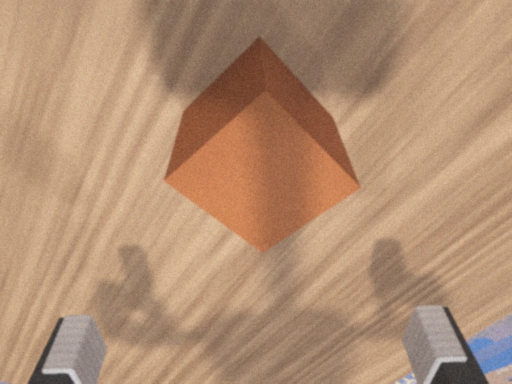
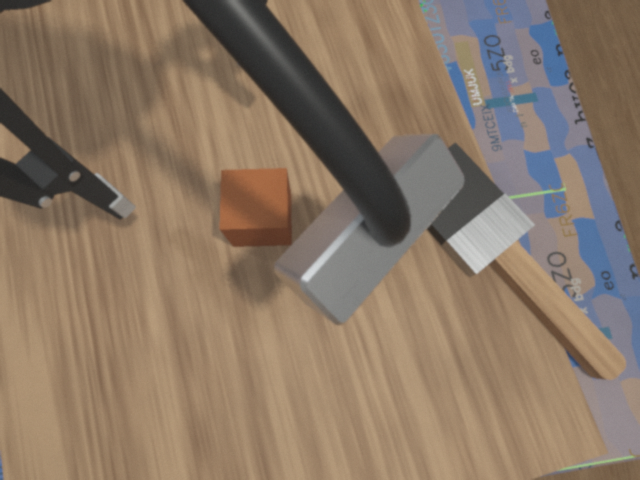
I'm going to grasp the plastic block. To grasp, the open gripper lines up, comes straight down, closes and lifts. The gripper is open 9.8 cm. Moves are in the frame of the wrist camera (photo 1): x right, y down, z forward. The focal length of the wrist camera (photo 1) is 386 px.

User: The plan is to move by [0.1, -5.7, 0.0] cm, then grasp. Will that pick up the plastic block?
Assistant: Yes.

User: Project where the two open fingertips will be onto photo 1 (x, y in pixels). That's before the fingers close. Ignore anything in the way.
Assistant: [105, 154] and [411, 147]

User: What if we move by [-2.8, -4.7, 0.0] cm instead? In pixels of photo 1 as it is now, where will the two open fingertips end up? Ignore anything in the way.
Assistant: [13, 183] and [321, 176]

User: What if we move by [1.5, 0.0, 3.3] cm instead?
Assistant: [170, 302] and [413, 296]

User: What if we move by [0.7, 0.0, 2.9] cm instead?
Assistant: [149, 305] and [397, 298]
